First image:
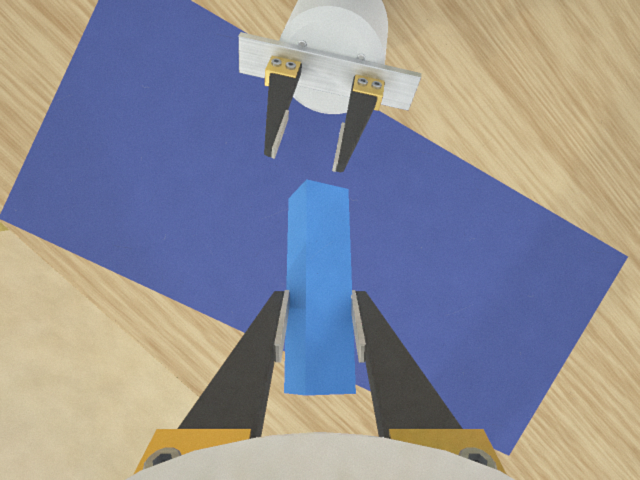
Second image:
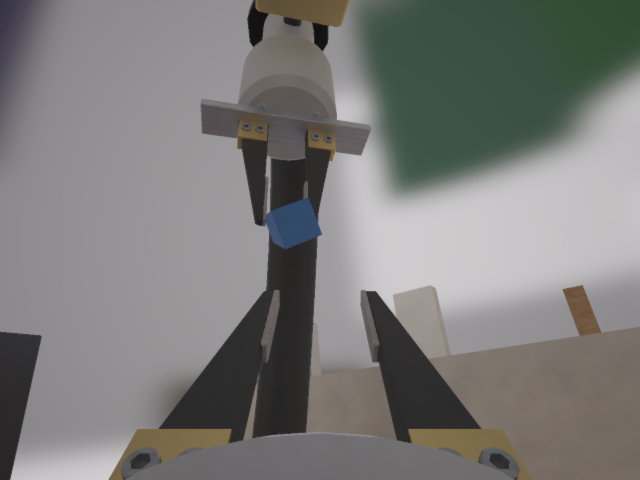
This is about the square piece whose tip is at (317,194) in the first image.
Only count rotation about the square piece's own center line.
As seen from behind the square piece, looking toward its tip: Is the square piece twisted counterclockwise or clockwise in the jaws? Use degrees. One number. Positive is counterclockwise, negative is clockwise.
-26.3

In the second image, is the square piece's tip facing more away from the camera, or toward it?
toward

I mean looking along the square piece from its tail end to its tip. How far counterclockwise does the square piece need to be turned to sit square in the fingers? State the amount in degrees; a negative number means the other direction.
26.3

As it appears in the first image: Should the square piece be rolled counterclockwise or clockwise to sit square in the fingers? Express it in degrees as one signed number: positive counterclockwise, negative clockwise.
26.3
